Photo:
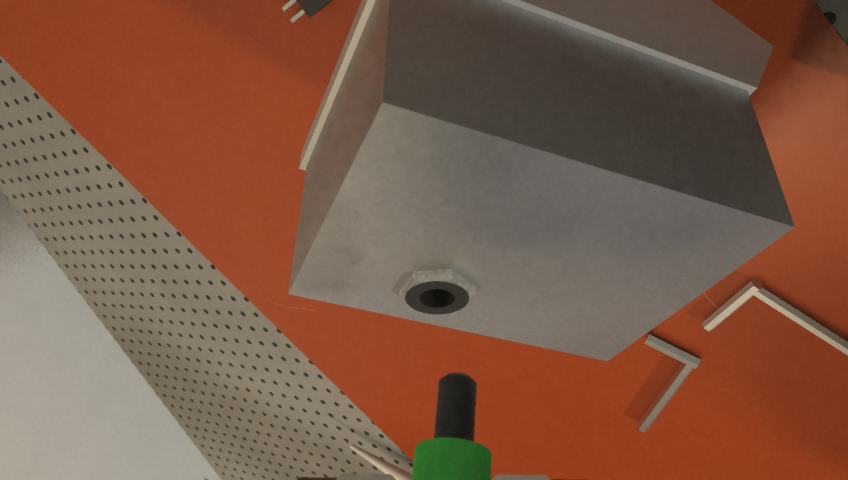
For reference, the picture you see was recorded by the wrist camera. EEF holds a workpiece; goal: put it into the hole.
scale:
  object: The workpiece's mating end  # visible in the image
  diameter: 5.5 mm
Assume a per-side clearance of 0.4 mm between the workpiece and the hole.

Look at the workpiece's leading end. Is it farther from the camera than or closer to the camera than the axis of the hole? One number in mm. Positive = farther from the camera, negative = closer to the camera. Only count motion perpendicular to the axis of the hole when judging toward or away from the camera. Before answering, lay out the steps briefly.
Tip at (458, 378), hole at (437, 298)
Gap along the axis ≈ 20.0 mm
Pushed straight in, it lands at (456, 262)
Its miss has a component of 35.3 px closer to the camera
Scale that way ≈ 3.19 px/mm
Offset = 35.3 / 3.19 = 11.1 mm
So: -11.1

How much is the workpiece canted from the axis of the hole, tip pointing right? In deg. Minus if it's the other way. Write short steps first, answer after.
Tip at (458, 378)
10 mm back along its center line: (453, 445)
If it were straight, that would be at (459, 445)
The difference has a component of 5.4 px left
At about 7.32 px/mm, that's 5.4 / 7.32 = 0.7 mm
Its tail end leans asin(0.7 / 10) = 4° that way, so its tip points right
So: +4

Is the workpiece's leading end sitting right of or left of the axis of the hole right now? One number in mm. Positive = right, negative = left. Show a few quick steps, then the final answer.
Tip at (458, 378), hole at (437, 298)
Gap along the axis ≈ 20.0 mm
Pushed straight in, it lands at (456, 262)
Its miss has a component of 19.6 px right
Scale that way ≈ 5.99 px/mm
Offset = 19.6 / 5.99 = 3.3 mm
So: +3.3

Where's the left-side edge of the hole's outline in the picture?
(419, 298)

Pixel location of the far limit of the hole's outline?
(437, 307)

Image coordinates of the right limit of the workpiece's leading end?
(471, 379)

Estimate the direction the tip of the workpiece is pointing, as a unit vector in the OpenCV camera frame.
[0.09, -0.80, 0.59]

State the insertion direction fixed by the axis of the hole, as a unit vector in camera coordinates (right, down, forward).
[0.01, -0.82, 0.58]

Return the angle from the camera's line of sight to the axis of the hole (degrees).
59 degrees

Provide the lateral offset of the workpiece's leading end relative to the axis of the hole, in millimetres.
11.5 mm
